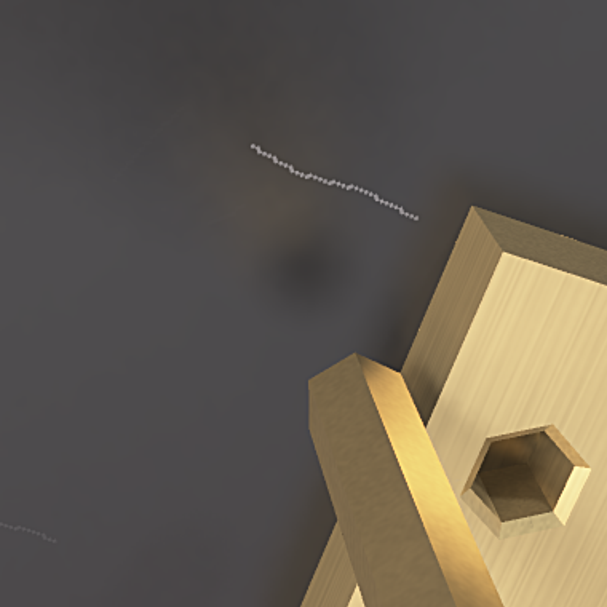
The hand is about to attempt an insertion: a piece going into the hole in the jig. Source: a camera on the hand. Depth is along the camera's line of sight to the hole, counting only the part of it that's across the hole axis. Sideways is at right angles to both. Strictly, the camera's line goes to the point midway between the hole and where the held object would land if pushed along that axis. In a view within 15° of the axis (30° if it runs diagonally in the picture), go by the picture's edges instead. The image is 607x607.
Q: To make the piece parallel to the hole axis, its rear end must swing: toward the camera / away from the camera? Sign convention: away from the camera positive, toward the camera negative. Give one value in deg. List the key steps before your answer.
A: Tip at [353, 398]
30 mm back along its center line: [417, 567]
If it were straight, that would be at [414, 563]
The difference has a component of 5.1 px away from the camera
At about 10.86 px/mm, that's 5.1 / 10.86 = 0.5 mm
Its rear end leans asin(0.5 / 30) = 1° that way, so its tip points toward the camera
Final answer: -1

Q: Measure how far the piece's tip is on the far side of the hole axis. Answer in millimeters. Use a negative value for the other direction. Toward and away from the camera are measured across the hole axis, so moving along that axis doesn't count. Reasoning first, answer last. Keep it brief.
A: Tip at [353, 398], hole at [525, 482]
Gap along the axis ≈ 3.1 mm
Pushed straight in, it lands at [348, 384]
Its miss has a component of 163.1 px toward the camera
Scale that way ≈ 8.97 px/mm
Offset = 163.1 / 8.97 = 18.2 mm
Final answer: -18.2

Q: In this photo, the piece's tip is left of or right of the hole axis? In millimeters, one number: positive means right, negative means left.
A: -11.7

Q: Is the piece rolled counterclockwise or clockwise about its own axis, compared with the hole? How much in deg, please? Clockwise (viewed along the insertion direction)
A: counterclockwise, 21°

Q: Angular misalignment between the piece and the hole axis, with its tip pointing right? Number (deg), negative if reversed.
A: 0

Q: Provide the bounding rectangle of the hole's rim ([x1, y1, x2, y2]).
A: [475, 437, 575, 527]

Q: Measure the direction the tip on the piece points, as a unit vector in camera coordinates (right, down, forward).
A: [-0.17, -0.42, 0.89]

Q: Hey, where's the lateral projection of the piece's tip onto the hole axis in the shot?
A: [533, 497]
